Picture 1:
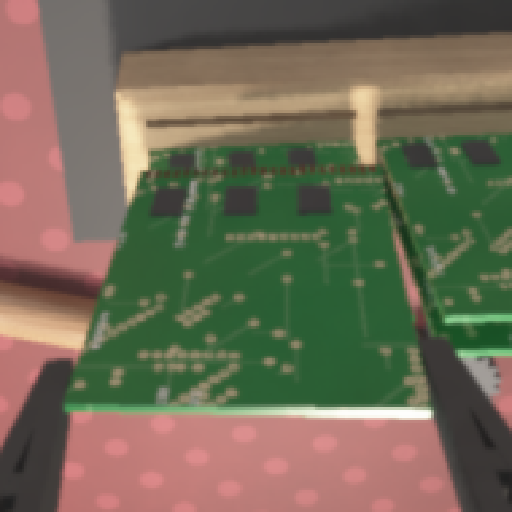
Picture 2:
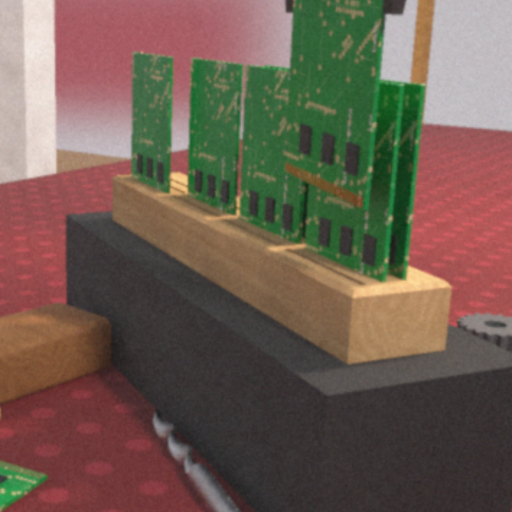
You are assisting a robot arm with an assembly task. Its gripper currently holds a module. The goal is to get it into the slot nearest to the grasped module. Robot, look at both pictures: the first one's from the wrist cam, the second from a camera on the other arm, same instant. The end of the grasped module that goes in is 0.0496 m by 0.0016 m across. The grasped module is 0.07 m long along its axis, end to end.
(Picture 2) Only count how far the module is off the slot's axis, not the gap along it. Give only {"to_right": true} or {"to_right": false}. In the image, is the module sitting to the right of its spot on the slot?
{"to_right": false}

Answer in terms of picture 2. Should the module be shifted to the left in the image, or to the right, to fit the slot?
It should be shifted to the right.

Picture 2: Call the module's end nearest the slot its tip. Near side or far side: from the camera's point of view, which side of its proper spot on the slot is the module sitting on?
Near side

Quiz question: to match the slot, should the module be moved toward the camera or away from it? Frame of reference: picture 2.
Away from it

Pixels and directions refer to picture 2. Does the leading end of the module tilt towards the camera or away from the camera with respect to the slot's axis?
Away

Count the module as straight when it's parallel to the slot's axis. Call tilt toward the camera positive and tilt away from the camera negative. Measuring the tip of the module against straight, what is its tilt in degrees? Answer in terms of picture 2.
-6°

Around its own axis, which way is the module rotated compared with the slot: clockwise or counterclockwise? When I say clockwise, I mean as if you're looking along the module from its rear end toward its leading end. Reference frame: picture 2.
Counterclockwise

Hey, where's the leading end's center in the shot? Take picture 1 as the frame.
[258, 169]

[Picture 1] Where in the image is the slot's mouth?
[251, 119]

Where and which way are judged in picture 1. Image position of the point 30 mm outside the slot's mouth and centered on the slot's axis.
[259, 186]

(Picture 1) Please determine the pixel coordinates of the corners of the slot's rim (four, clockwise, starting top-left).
[145, 119], [357, 109], [357, 118], [146, 128]

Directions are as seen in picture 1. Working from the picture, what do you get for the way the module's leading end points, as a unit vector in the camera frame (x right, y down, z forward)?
[0.10, -0.43, 0.90]

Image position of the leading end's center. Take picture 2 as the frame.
[323, 189]

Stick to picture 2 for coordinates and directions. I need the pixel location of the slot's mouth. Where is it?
[323, 265]

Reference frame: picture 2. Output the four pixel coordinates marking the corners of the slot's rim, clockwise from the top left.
[284, 249], [289, 248], [366, 284], [361, 285]

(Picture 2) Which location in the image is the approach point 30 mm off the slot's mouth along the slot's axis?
[329, 180]

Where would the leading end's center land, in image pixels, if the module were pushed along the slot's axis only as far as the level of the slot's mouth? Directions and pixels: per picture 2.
[318, 266]

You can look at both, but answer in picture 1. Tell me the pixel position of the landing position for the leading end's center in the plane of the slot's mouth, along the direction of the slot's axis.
[250, 111]
